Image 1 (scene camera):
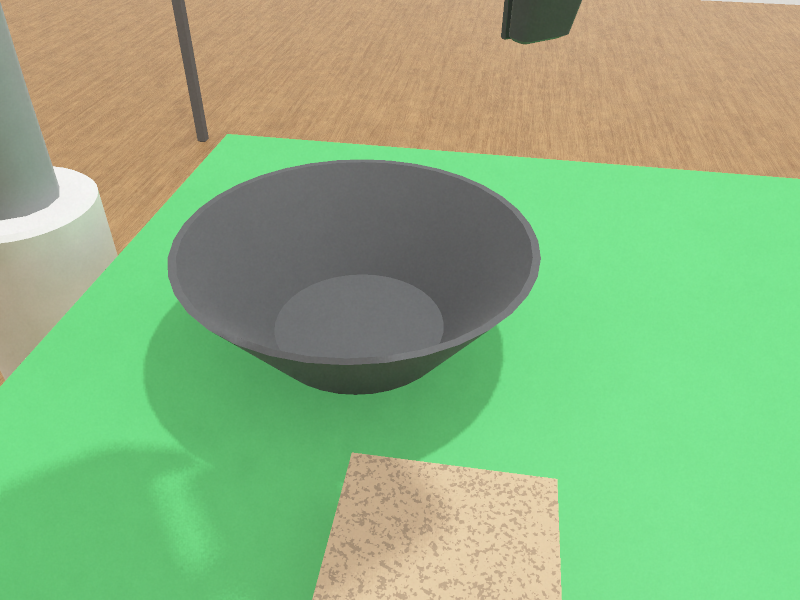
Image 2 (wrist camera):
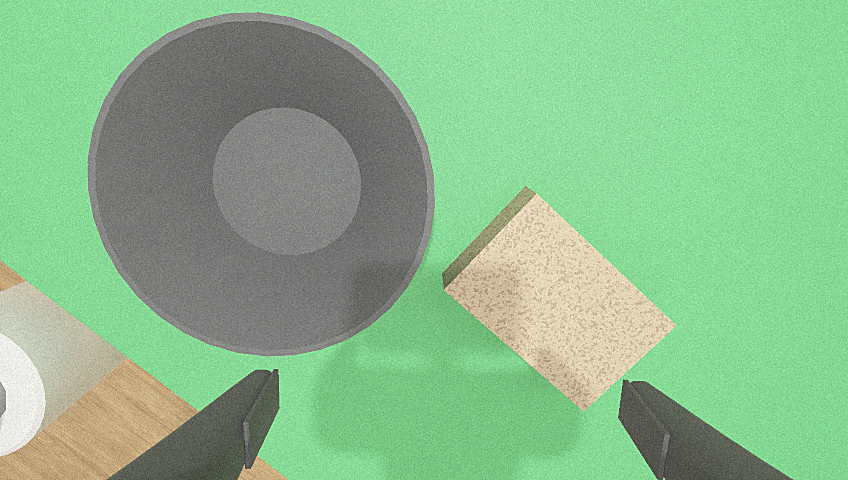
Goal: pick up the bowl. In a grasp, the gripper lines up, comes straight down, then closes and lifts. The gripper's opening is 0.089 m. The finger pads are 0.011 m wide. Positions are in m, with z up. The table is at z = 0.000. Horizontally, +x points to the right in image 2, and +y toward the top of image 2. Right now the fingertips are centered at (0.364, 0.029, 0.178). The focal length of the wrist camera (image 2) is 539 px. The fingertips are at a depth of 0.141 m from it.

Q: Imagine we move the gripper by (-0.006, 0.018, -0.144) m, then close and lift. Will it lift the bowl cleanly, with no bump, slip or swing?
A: No

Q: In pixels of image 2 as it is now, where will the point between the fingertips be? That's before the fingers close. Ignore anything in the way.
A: (423, 217)

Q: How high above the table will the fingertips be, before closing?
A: 0.034 m
